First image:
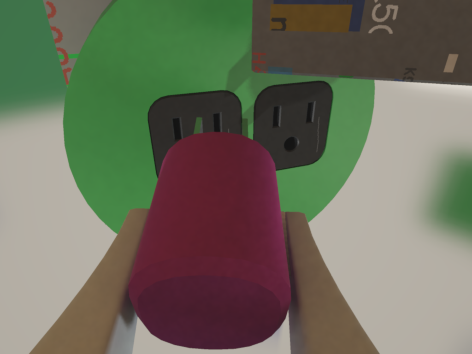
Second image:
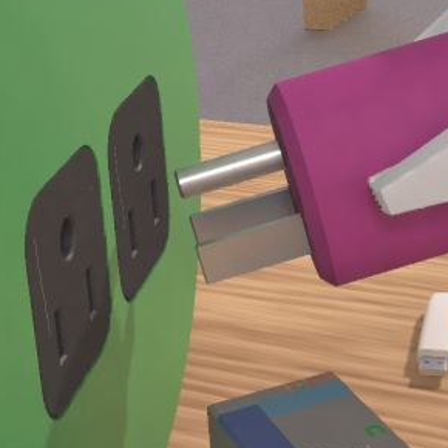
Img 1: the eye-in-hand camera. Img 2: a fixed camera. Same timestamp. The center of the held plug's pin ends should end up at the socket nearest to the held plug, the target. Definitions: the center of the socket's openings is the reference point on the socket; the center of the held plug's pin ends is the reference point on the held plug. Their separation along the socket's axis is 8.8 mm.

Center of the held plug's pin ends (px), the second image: (187, 219)
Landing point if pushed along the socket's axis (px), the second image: (133, 218)

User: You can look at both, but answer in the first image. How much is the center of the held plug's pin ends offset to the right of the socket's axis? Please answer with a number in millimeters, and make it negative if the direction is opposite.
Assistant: 5.4

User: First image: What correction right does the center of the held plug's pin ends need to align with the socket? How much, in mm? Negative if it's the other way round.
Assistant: -5.4
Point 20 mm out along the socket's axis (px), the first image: (214, 171)
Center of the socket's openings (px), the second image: (141, 186)
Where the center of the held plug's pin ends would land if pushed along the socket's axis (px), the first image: (214, 130)

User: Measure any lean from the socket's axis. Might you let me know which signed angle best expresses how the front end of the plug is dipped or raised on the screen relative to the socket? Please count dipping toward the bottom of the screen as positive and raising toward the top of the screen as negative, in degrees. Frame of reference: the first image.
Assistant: -12°

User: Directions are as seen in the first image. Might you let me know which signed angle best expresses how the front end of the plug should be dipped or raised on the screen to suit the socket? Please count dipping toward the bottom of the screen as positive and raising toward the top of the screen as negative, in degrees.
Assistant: +12°
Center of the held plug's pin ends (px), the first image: (222, 141)
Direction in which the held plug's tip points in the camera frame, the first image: [0.01, -0.67, 0.74]

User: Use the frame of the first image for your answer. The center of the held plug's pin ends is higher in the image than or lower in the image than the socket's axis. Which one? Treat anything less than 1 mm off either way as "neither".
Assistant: Higher

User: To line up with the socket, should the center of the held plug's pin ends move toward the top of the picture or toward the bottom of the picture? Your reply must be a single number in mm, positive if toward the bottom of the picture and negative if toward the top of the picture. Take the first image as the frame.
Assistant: 3.2
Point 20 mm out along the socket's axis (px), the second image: (264, 188)
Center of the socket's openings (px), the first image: (198, 141)
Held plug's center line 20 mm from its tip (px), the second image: (311, 182)

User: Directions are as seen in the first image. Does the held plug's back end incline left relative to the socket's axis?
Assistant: Yes

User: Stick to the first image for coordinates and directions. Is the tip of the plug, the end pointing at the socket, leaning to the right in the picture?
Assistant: Yes

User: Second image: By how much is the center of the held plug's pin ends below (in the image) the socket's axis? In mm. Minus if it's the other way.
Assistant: 5.0

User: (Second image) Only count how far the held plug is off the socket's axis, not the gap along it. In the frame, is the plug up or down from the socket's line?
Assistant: It's down from the line in the frame.
